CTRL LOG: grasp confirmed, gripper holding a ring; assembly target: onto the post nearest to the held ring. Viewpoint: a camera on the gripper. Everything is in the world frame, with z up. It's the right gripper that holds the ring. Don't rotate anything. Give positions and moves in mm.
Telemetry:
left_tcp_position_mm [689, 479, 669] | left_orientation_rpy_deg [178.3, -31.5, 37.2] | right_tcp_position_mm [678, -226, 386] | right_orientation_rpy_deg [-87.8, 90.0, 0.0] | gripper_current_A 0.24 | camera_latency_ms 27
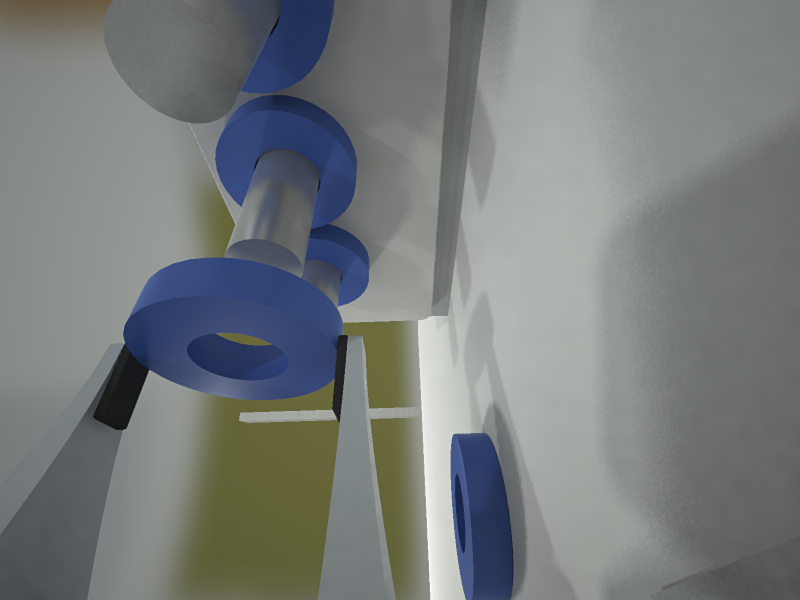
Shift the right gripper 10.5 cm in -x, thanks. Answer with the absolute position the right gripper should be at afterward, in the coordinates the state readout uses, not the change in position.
[573, -226, 386]
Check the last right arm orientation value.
[-87.8, 90.0, 0.0]
